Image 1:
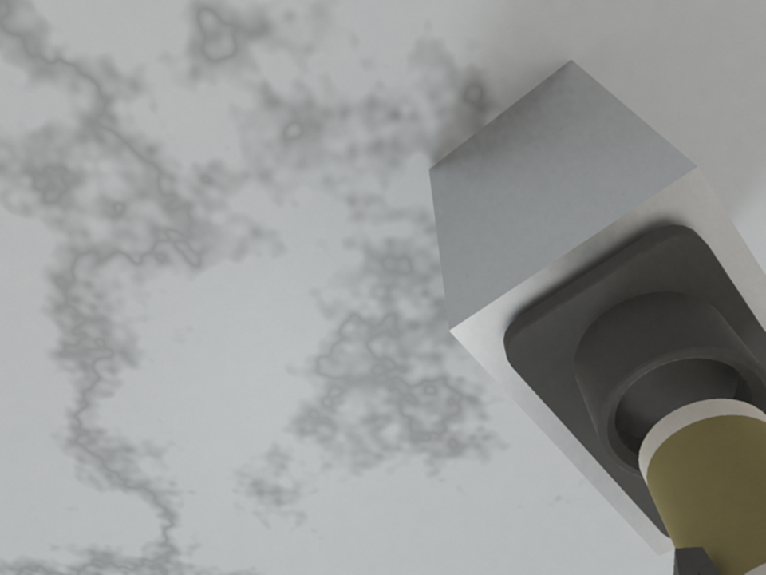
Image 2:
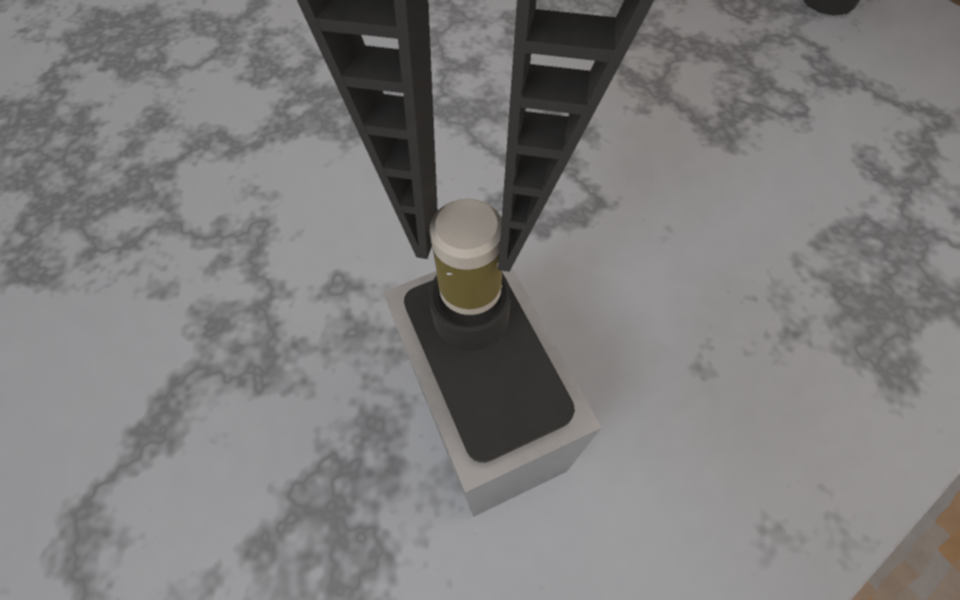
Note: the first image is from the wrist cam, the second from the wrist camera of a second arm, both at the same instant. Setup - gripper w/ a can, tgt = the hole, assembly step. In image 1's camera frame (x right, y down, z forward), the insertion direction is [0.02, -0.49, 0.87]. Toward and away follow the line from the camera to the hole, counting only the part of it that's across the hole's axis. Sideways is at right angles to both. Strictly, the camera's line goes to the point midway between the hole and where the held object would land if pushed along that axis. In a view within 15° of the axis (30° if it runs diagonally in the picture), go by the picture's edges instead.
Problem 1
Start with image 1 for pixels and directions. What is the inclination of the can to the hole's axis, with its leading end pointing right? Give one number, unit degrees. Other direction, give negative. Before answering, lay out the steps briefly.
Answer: Leading end at [701, 444]
20 mm back along its center line: [753, 531]
If it were straight, that would be at [753, 533]
The difference has a component of 1.3 px right
At about 6.76 px/mm, that's 1.3 / 6.76 = 0.2 mm
Its rear end leans asin(0.2 / 20) = 1° that way, so its leading end points left
So: -1
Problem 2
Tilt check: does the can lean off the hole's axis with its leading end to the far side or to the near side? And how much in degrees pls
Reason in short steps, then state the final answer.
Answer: If it were straight, the can would be seen about 48° from end-on
It's seen about 47° from end-on
Its rear end leans 48 - 47 = 1° to the near side, so its leading end points to the far side
So: 1 degree to the far side
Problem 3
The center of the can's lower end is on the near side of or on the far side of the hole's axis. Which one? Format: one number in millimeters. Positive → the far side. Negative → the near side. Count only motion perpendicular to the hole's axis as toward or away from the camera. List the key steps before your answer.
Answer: Image 1: leading end at [701, 444], hole at [686, 419]
Image 2: leading end at [470, 289], hole at [469, 293]
Let g be the gap along the axis, d the offset away from image 1's camera, and s the offset to the right in image 1
s ≈ 0.2 mm
In image 1 it looks 4.9 mm out along the axis: 0.72 g + 0.7 d = 4.9
In image 2 it looks 1.4 mm out along the axis: 0.47 g - 0.86 d + 0.21 s = 1.4
Solving: g = 5.4 mm, d = 1.4 mm
So: +1.4
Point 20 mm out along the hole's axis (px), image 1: [733, 501]
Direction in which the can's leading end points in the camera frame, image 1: [0.02, -0.47, 0.88]
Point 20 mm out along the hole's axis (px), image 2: [467, 267]
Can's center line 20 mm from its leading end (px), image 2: [468, 261]
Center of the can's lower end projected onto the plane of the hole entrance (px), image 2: [471, 296]
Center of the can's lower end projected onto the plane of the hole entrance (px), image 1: [690, 424]
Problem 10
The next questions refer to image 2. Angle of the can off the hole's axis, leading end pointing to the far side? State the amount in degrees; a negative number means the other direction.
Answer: -1
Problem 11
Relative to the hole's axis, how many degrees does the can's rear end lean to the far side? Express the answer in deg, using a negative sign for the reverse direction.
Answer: +1
